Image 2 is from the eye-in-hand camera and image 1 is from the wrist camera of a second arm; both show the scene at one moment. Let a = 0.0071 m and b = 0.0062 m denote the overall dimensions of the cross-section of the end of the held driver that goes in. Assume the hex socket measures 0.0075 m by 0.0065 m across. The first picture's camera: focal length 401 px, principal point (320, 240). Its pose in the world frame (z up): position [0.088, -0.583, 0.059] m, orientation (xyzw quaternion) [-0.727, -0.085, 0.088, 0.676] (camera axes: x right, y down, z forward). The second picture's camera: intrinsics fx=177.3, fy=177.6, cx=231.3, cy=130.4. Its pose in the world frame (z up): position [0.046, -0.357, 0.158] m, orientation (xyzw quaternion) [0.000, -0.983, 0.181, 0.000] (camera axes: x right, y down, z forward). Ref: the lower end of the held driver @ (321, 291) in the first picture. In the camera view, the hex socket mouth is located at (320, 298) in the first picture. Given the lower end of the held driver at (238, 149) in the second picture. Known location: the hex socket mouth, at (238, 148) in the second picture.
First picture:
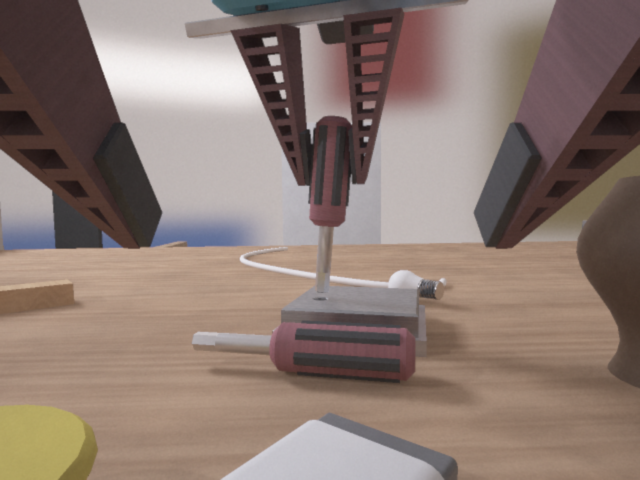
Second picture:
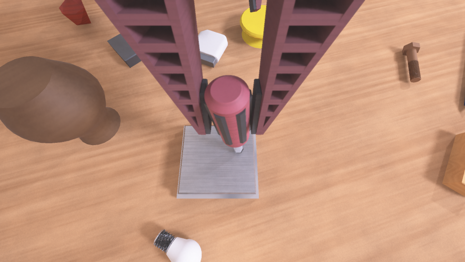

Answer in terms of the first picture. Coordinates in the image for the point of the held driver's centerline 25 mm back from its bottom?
(325, 240)
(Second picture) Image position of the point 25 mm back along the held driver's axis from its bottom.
(236, 139)
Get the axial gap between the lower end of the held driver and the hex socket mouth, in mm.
3.4
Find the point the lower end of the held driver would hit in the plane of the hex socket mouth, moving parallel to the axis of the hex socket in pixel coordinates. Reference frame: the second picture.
(238, 150)
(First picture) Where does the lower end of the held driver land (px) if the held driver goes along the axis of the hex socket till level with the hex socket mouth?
(321, 298)
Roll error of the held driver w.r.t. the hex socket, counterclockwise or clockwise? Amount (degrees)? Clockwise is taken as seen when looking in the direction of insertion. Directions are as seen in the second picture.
Unclear from this view: probably between 12 degrees clockwise and 17 degrees counterclockwise. I'd look again from closer, or from another side.
